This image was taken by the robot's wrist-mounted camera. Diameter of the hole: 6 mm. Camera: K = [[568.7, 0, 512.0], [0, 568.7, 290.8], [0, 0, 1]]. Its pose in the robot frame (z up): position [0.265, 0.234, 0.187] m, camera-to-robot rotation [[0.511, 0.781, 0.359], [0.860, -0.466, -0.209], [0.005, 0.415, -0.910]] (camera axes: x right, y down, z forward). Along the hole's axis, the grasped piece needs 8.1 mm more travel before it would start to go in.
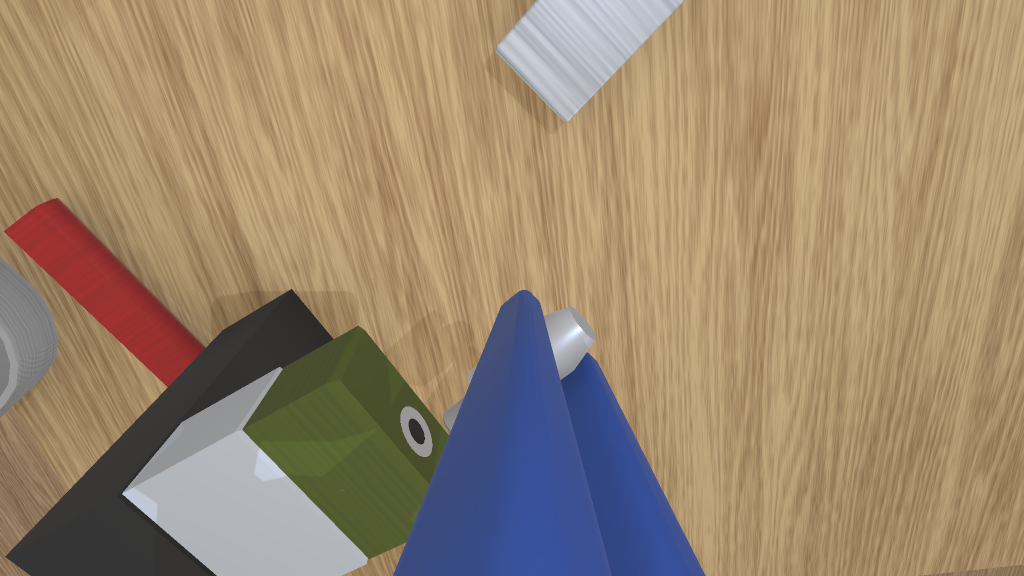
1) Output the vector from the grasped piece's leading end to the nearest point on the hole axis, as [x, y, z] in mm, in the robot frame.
[-0.9, 0.0, -2.1]
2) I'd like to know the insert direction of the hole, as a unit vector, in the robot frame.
[0.00, -1.00, 0.00]
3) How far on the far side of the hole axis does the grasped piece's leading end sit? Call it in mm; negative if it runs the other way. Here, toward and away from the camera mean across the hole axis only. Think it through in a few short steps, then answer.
Tip at (449,424), hole at (416,431)
Gap along the axis ≈ 8.1 mm
Pushed straight in, it lands at (417,440)
Its miss has a component of 3.1 px nearer to the camera
Scale that way ≈ 2.2 px/mm
Offset = 3.1 / 2.2 = 1.4 mm
So: -1.4
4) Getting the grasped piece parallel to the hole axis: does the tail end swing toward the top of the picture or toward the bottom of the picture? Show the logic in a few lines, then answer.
Tip at (449,424)
30 mm back along its center line: (560,339)
If it were straight, that would be at (577,361)
The difference has a component of 26.4 px toward the top of the picture
At about 5.17 px/mm, that's 26.4 / 5.17 = 5.1 mm
Its tail end leans asin(5.1 / 30) = 10° that way, so its tip points toward the bottom of the picture
So: down
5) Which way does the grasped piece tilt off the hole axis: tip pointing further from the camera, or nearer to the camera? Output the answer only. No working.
further
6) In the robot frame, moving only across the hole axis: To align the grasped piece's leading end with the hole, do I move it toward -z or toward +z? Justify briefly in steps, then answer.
Move toward the bottom of the picture ≈ -1.9 mm, along [0.86, 0.00, 0.51]
Move further from the camera ≈ 1.4 mm, along [0.51, 0.00, -0.86]
z: -1.9 × 0.51 + 1.4 × -0.86 = -2.2 mm
So: -z
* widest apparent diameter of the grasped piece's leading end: 19 px
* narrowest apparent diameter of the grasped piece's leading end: 9 px
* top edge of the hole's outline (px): (410,418)
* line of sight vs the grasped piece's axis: 62 deg
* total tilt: 11 deg
